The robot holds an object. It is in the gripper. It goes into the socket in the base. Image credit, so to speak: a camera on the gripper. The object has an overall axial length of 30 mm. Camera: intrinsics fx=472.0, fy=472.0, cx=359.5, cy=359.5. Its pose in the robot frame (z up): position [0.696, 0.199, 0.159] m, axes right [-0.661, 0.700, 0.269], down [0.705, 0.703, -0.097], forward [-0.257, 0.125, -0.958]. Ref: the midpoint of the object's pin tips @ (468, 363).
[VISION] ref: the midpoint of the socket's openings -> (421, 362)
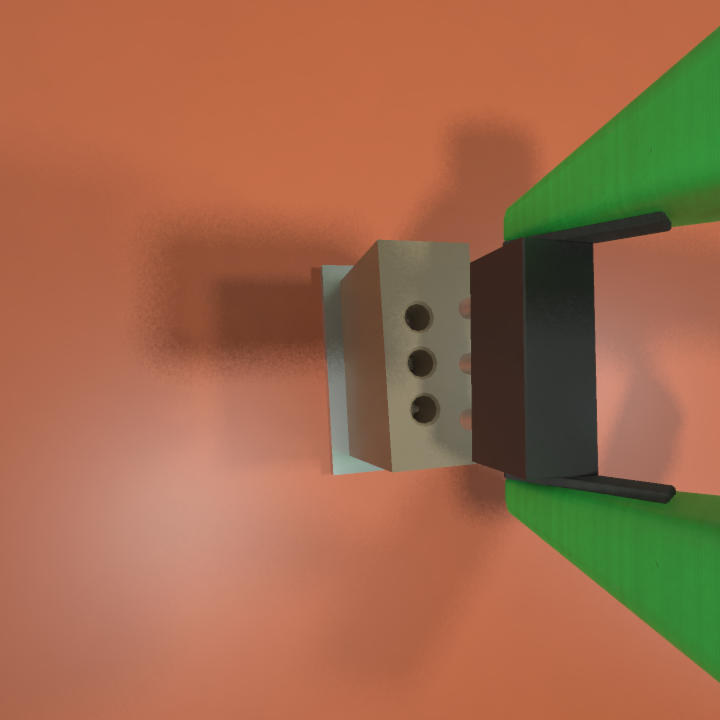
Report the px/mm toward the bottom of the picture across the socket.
3.9

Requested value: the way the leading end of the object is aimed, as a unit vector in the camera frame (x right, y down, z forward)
[-0.25, 0.04, 0.97]

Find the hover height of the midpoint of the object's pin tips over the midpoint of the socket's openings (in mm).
21 mm

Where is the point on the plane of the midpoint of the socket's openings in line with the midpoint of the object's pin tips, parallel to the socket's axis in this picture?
(429, 370)

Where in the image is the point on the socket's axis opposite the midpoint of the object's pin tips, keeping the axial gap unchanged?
(459, 354)

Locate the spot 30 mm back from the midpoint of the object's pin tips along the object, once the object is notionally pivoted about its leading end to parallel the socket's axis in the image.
(563, 346)

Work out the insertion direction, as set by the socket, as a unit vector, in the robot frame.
[0.00, 0.00, -1.00]

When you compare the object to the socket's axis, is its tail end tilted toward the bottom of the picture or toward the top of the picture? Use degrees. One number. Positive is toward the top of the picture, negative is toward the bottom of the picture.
-3

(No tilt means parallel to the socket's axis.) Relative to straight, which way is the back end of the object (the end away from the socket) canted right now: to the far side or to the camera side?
Camera side

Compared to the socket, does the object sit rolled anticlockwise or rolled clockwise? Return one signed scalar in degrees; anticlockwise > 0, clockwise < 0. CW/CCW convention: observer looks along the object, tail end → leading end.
-3

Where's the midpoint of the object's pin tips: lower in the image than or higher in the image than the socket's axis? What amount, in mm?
Lower, 2 mm

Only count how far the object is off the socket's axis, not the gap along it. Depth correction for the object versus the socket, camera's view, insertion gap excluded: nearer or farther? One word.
nearer

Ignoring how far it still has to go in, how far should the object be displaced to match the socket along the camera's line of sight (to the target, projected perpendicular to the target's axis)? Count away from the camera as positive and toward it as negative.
-2 mm

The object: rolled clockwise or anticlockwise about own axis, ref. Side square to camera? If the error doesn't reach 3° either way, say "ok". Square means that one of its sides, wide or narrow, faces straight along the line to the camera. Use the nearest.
Clockwise

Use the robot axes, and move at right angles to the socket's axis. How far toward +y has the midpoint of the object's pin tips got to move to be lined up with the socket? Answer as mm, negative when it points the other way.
-3

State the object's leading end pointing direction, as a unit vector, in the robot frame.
[-0.05, -0.03, -1.00]
